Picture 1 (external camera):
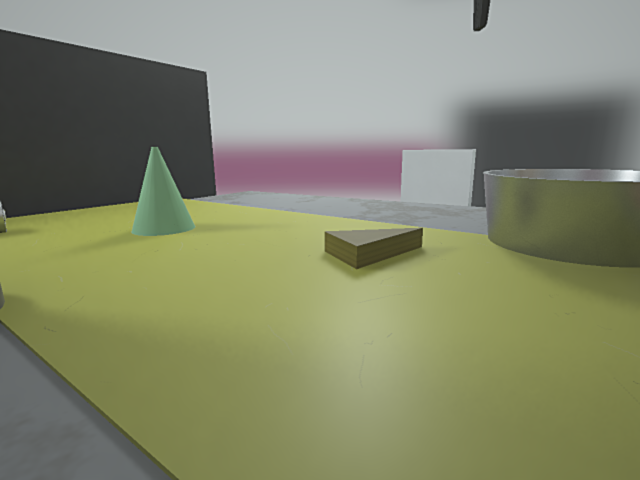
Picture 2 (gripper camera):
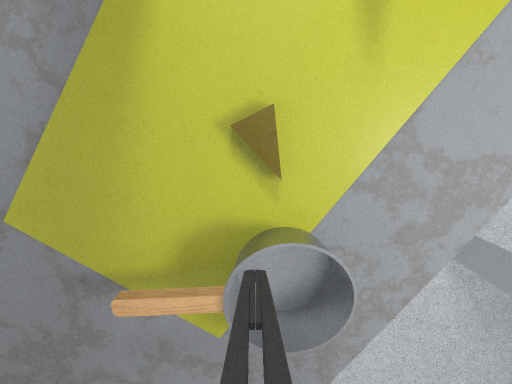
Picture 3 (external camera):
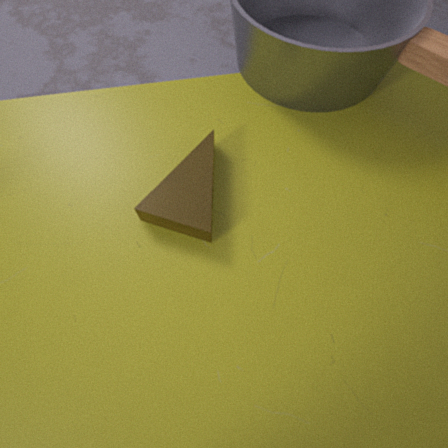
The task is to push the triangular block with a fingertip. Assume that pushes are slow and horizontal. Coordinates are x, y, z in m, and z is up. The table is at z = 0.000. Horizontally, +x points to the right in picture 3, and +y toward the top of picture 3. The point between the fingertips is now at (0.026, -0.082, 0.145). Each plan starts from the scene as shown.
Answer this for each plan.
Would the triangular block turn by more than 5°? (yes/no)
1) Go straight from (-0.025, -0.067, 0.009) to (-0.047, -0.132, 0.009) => yes
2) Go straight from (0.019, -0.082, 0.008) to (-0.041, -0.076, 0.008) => yes
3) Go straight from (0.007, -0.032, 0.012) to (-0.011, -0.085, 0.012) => no
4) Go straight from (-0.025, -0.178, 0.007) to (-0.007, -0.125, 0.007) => yes
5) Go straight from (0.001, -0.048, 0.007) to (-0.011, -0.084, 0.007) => no
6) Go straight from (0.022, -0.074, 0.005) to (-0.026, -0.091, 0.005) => yes
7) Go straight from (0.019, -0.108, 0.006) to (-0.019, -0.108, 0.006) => yes
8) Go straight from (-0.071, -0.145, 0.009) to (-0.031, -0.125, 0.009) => no
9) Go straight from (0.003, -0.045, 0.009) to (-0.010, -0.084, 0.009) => no
